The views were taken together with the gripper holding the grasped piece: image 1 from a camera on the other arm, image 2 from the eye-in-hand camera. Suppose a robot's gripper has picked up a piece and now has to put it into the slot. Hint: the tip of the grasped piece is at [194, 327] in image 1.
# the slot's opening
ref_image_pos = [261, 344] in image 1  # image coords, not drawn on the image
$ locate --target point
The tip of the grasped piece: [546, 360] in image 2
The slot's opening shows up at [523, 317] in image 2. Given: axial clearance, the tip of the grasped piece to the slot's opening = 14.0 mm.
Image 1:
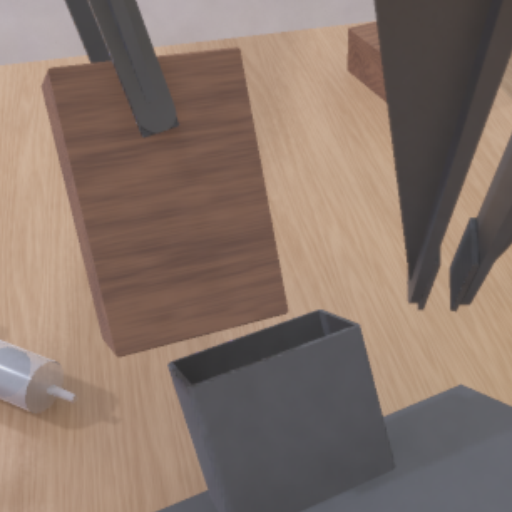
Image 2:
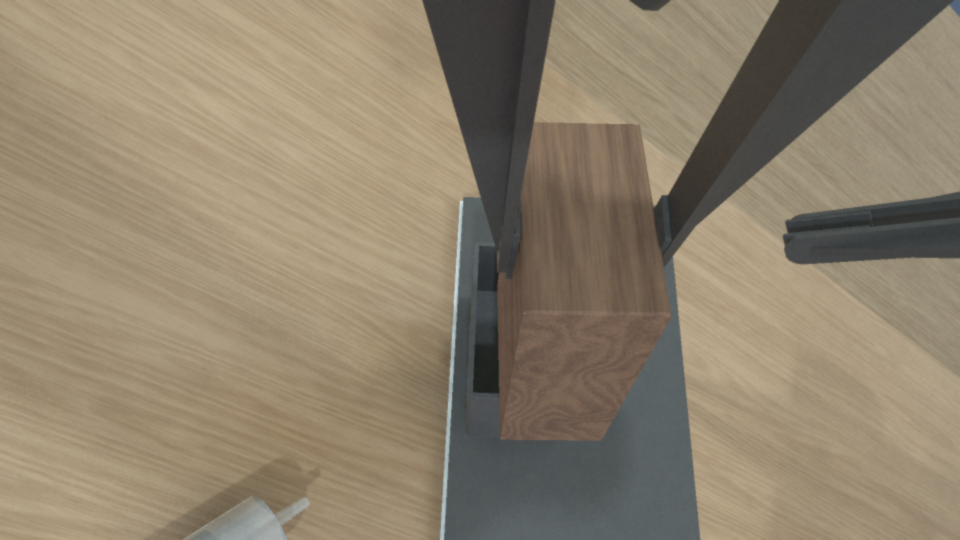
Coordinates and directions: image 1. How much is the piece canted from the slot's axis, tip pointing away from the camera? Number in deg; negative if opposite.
-1

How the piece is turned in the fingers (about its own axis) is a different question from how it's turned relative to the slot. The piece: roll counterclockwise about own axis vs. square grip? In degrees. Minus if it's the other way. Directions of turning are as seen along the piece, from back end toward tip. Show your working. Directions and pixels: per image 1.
Across its tip, its midline runs from [111, 348] to [270, 307]
Square in the fingers, that would run from [111, 348] to [271, 308]
So it's rolled about 1° counterclockwise
Final answer: 1

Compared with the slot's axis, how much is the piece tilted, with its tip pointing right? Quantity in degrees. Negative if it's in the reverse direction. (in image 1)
-5

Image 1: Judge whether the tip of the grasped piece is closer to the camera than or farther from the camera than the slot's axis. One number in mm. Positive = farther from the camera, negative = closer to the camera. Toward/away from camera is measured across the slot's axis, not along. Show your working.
Image 1: tip at [194, 327], slot at [261, 344]
Image 2: tip at [546, 360], slot at [523, 317]
Let g be the gap along the axis, d the offset away from image 1's camera, and s the offset to the right in image 1
s ≈ -18.6 mm
In image 1 it looks 10.7 mm out along the axis: 0.96 g + 0.27 d + 0.01 s = 10.7
In image 2 it looks 9.8 mm across the axis (right is positive): -1.0 d - 0.01 s = 9.8
Solving: g = 14.0 mm, d = -9.6 mm
Final answer: -9.6

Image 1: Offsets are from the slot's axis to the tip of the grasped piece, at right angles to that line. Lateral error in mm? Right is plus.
-18.6 mm

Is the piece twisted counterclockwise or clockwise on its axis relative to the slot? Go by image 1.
counterclockwise

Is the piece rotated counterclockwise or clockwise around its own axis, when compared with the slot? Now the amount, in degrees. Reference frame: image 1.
counterclockwise, 2°
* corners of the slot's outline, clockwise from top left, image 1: [172, 362], [318, 310], [354, 325], [191, 385]
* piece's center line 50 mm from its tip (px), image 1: [159, 164]
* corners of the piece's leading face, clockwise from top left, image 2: [499, 289], [584, 290], [598, 439], [502, 438]
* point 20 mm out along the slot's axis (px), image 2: [529, 292]
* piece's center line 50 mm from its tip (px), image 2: [568, 276]
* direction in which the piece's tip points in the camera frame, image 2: [-0.03, 0.52, 0.85]
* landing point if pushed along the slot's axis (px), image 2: [541, 374]
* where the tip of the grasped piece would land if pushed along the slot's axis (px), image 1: [207, 369]
